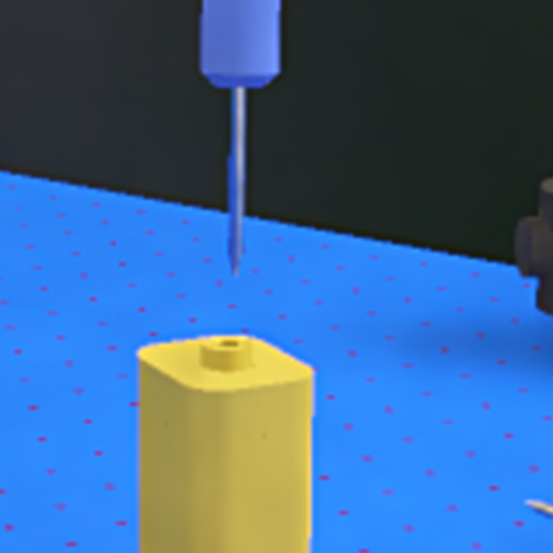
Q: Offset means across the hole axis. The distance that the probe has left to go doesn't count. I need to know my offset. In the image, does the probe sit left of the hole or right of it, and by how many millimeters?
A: Right of it, 1 mm

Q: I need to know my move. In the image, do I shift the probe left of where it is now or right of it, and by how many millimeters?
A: Left of it, 1 mm

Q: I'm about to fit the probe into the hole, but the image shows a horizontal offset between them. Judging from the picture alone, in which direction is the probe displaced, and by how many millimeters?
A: Right, 1 mm.

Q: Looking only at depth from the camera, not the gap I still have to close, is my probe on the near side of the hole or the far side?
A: It's on the far side.

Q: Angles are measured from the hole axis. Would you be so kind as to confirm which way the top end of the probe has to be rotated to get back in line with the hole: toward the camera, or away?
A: Toward

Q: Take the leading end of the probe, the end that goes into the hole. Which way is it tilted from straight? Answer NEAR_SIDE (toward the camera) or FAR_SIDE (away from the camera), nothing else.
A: NEAR_SIDE

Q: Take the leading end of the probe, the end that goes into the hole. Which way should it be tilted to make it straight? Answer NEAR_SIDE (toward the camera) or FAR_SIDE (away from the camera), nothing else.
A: FAR_SIDE
